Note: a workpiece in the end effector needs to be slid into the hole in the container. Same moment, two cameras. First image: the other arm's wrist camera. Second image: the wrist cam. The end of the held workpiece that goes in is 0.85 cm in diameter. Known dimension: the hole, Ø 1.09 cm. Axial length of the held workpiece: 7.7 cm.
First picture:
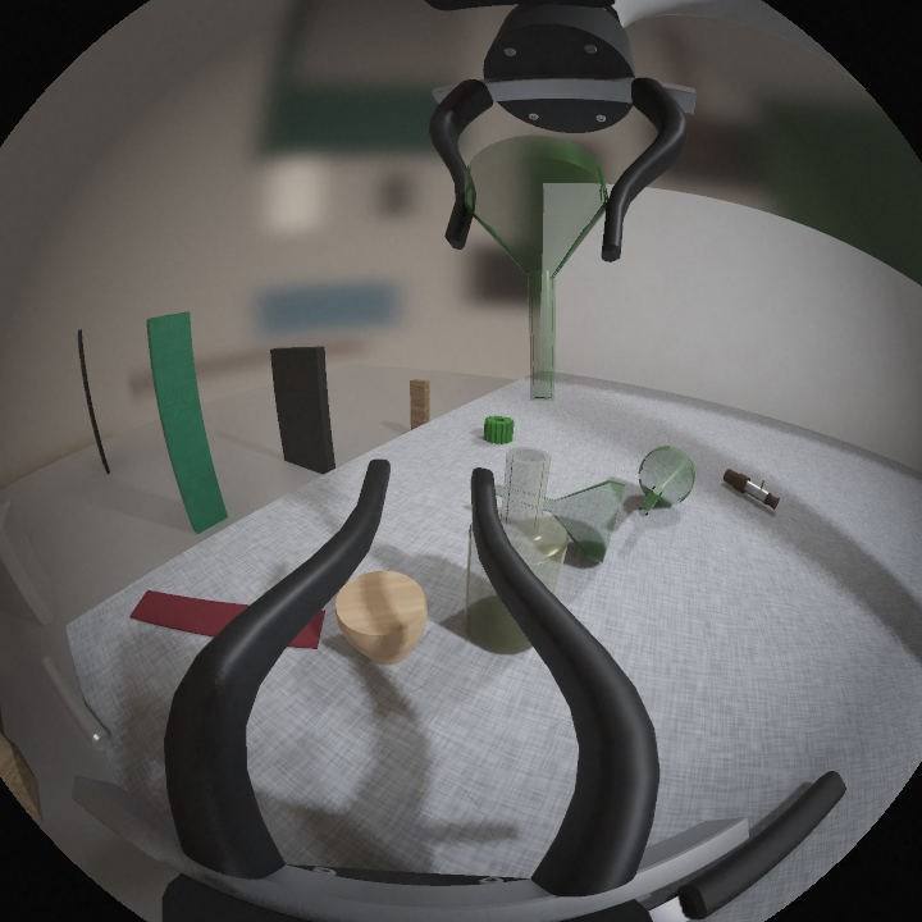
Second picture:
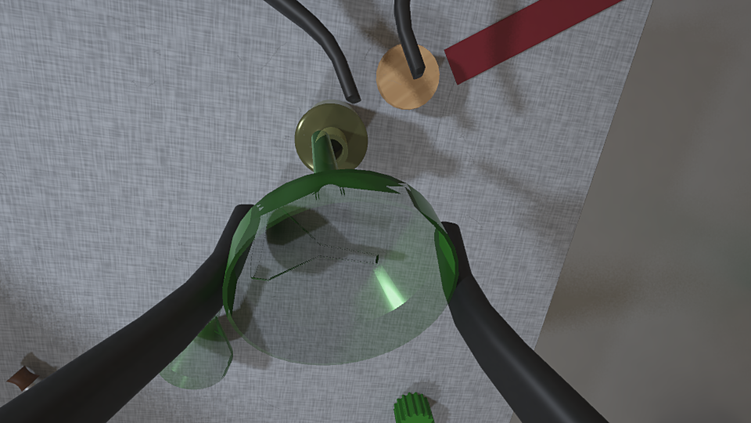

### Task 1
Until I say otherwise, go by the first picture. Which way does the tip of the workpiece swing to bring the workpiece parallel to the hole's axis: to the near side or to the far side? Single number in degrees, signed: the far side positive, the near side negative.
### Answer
+16.6

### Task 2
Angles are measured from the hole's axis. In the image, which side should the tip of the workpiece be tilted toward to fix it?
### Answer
Left

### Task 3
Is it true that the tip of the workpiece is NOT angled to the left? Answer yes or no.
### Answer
yes

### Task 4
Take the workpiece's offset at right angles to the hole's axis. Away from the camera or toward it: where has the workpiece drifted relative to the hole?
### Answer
Toward it

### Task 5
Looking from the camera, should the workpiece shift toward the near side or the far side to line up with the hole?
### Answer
Far side

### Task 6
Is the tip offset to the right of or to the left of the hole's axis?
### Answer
Right

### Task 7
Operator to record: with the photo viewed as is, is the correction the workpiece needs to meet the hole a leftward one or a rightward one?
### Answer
Leftward

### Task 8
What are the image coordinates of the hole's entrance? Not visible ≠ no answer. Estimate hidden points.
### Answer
(528, 455)

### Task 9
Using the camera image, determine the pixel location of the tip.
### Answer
(542, 400)

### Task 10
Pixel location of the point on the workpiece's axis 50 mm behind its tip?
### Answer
(539, 244)

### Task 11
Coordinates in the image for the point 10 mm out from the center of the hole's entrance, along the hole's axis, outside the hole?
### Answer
(531, 426)

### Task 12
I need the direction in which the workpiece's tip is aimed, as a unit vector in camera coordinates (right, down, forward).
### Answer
[-0.02, 0.99, 0.12]

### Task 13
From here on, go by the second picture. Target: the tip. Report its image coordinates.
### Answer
(320, 138)

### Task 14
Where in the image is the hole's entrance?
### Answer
(330, 151)

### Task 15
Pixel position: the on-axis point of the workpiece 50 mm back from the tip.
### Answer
(334, 217)

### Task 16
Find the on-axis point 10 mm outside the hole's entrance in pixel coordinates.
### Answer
(330, 155)

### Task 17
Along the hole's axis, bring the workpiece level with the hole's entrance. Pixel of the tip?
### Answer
(322, 132)

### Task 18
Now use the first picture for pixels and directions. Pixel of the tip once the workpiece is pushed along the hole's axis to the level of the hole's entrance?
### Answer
(534, 466)

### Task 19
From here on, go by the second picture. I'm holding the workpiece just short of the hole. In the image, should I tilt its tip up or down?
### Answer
Down

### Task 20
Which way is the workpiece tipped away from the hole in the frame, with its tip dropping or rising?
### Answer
rising
